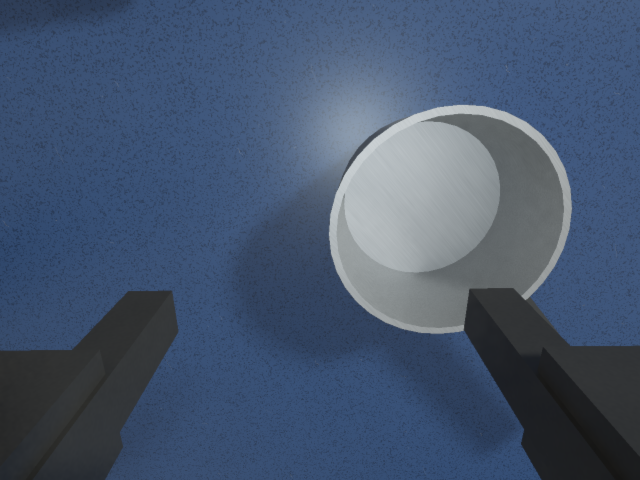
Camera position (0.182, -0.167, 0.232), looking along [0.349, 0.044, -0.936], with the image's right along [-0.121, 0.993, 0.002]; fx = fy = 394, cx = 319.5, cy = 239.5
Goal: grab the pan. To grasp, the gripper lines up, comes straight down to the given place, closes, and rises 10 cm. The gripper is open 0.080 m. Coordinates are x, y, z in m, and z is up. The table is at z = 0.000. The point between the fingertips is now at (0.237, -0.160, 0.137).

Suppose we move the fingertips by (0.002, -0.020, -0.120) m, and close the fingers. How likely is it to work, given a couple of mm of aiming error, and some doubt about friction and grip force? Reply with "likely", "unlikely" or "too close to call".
likely

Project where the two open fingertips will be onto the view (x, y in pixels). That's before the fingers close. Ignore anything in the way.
(213, 198) and (356, 197)

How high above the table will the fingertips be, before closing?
0.016 m

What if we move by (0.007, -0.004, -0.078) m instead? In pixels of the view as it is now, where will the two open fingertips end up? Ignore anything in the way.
(225, 235) and (396, 233)

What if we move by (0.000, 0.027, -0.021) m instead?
(281, 285) and (524, 283)
